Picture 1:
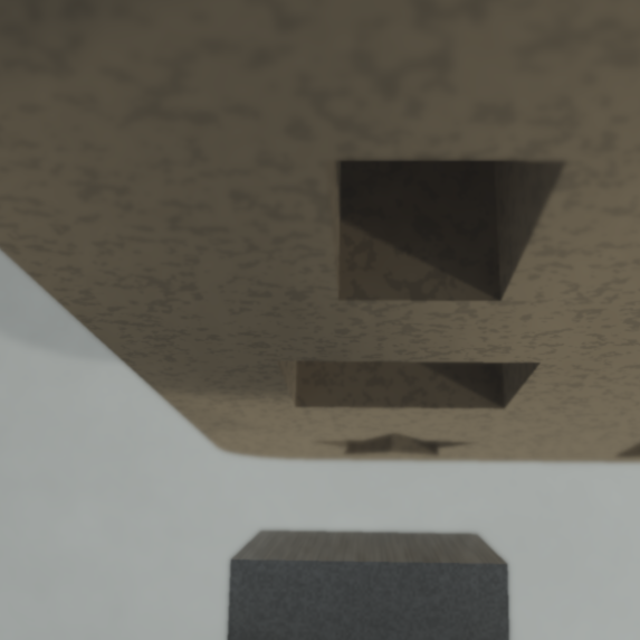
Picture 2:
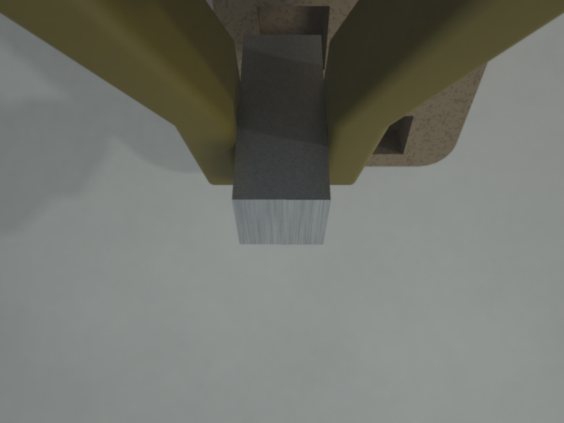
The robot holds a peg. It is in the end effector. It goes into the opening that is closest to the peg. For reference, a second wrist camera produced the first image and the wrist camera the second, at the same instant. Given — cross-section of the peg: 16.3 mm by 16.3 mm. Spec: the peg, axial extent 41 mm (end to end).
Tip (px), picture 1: (368, 544)
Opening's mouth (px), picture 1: (403, 387)
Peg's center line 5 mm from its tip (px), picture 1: (367, 624)
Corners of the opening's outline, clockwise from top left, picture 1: (276, 360), (540, 362), (504, 408), (295, 407)
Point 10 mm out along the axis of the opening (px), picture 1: (405, 536)
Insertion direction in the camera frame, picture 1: [0.01, -0.93, 0.37]
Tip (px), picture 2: (282, 65)
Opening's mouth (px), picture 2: (292, 39)
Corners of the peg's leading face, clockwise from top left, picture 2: (243, 34), (321, 34), (316, 91), (248, 91)
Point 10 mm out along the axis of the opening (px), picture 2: (293, 63)
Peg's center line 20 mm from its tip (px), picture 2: (281, 133)
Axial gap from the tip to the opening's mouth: 10.5 mm
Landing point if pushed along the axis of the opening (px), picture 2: (282, 40)
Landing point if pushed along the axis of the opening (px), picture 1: (369, 387)
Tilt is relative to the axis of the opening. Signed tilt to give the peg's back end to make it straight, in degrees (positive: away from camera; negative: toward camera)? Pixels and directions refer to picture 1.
-9°
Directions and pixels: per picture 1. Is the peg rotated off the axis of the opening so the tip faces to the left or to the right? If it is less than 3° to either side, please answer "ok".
ok
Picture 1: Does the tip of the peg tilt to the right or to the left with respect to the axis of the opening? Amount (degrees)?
0°
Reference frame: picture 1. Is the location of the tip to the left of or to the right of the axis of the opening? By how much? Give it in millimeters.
2.4 mm left
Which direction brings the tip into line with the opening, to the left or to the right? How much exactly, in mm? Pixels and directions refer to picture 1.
2.4 mm right
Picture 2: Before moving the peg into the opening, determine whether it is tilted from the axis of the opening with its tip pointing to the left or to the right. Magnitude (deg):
0°
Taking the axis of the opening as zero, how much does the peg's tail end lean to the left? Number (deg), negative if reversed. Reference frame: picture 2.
0
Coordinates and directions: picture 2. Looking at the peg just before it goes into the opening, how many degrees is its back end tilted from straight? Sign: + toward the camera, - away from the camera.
-9°
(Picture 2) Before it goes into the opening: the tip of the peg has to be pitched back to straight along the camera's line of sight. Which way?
Away from the lens
